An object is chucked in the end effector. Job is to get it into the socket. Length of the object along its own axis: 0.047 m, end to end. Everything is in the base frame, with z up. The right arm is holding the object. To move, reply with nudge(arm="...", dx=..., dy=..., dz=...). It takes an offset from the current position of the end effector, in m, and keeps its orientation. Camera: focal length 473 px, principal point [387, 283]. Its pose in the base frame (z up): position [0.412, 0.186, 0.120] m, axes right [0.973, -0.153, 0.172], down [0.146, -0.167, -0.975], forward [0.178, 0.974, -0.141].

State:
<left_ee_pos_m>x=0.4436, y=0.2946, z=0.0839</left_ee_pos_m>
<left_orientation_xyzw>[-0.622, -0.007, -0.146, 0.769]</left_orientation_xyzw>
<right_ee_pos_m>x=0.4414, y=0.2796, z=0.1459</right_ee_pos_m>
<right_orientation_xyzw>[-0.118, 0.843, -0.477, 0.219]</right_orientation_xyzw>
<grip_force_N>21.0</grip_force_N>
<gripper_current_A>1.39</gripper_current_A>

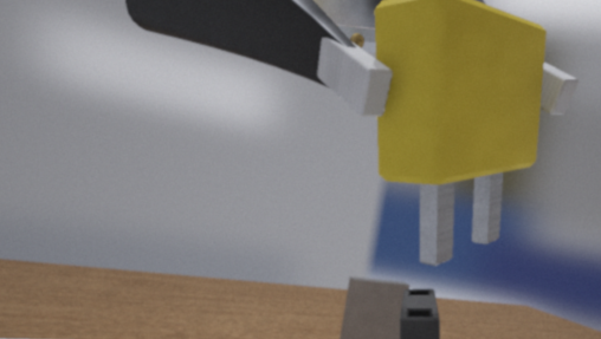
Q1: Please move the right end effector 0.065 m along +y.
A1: nudge(arm="right", dx=0.0000, dy=0.0650, dz=0.0000)
